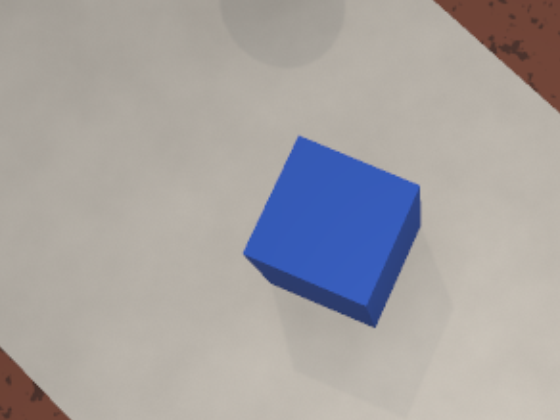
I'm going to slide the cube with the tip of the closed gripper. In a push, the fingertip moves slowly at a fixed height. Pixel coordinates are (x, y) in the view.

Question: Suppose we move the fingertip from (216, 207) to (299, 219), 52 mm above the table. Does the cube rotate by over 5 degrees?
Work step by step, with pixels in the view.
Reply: In the view, it goes mostly right.
The center of mass is at (339, 238). Projected to the push's height, it's at (333, 224).
The push's line passes through the center of mass.
Pushing right, through the center of mass, slides it with almost no turn.
Answer: No.
